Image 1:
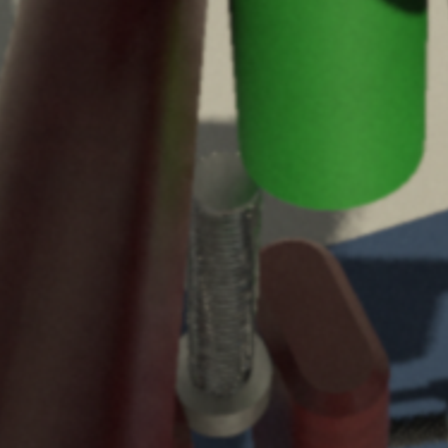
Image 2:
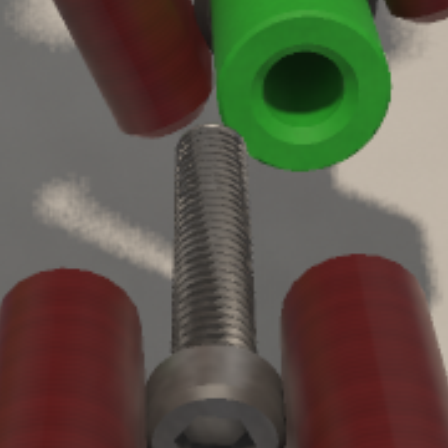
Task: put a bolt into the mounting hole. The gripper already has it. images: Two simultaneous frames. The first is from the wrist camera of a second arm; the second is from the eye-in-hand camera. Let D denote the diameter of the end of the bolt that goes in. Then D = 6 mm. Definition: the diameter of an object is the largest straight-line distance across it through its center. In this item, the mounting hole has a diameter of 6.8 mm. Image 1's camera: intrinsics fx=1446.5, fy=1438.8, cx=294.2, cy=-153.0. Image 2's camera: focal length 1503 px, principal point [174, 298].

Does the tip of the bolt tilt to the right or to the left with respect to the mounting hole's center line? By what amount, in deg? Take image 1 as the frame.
4° right

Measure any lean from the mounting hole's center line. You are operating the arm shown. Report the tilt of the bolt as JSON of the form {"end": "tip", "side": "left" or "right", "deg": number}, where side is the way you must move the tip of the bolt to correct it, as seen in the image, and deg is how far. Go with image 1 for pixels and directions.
{"end": "tip", "side": "left", "deg": 4}

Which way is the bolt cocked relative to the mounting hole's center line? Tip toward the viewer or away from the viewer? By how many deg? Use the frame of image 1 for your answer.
8° toward

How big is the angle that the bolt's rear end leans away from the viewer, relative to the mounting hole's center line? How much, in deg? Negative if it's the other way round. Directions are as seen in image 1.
8
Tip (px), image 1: [225, 180]
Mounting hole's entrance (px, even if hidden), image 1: [331, 143]
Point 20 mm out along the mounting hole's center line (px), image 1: [336, 314]
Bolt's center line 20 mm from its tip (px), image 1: [221, 318]
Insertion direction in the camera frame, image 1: [-0.03, -0.83, -0.55]
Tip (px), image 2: [211, 151]
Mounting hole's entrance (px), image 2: [304, 95]
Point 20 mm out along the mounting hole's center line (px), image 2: [327, 210]
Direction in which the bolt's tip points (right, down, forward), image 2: [0.01, -0.65, 0.76]
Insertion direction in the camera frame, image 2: [-0.01, -0.52, 0.85]
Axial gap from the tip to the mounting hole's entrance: 3.7 mm
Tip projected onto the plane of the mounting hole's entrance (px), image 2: [210, 132]
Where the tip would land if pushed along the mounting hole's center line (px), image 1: [222, 146]
